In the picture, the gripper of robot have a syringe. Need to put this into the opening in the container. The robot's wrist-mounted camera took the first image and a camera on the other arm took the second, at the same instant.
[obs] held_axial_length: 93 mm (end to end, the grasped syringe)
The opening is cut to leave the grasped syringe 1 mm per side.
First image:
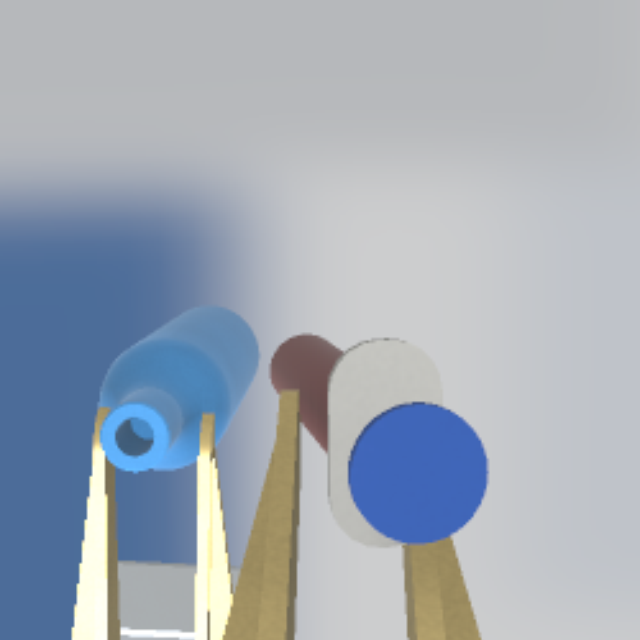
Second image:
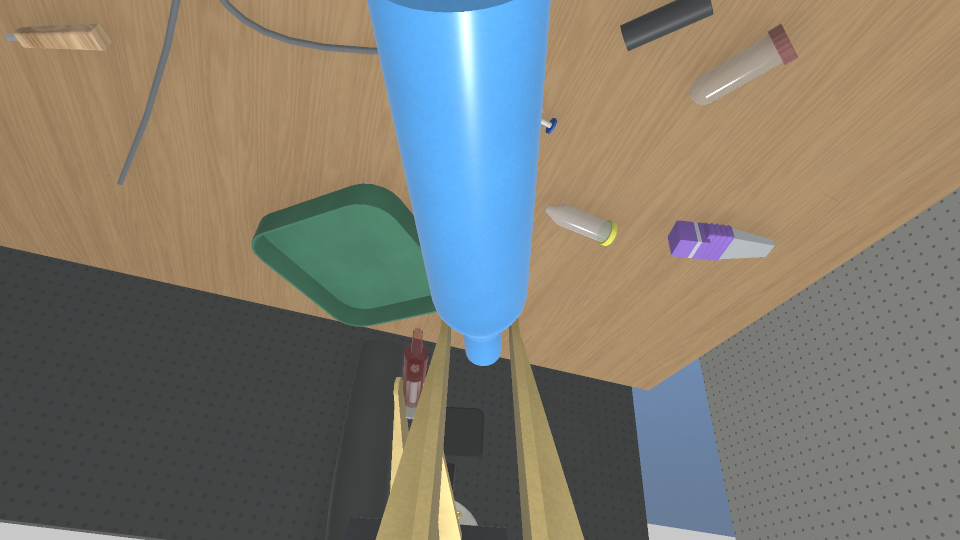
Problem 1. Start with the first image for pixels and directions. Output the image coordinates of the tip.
(288, 354)
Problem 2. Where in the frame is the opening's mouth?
(134, 437)
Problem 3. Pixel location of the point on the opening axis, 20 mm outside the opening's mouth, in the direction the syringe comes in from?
(115, 458)
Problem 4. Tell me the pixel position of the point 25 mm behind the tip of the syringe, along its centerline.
(310, 374)
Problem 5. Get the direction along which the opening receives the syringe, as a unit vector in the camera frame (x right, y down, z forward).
[0.02, -0.04, 1.00]
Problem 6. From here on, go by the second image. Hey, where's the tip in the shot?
(417, 332)
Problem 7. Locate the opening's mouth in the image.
(483, 349)
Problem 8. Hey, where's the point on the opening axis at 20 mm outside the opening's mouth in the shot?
(485, 372)
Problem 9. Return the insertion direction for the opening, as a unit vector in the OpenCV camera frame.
[-0.03, -0.55, -0.83]
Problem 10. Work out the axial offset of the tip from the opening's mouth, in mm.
23.1
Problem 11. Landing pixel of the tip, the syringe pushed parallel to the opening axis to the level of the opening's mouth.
(409, 303)
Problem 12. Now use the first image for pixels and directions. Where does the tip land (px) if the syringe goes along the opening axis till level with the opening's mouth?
(294, 339)
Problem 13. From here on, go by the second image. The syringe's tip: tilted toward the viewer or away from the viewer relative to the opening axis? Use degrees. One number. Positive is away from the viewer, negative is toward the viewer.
-2
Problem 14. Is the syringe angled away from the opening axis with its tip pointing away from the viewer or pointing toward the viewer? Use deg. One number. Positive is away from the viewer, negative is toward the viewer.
-2
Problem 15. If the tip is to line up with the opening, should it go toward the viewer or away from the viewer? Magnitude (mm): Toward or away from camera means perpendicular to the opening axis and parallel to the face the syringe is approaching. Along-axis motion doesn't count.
23.7 mm toward
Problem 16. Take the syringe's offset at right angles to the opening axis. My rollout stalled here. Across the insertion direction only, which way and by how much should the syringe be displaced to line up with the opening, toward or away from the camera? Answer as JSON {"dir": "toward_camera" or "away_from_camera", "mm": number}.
{"dir": "toward_camera", "mm": 23.7}
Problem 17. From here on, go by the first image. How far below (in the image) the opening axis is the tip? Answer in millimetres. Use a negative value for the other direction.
-17.1
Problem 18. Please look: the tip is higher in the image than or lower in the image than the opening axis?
higher
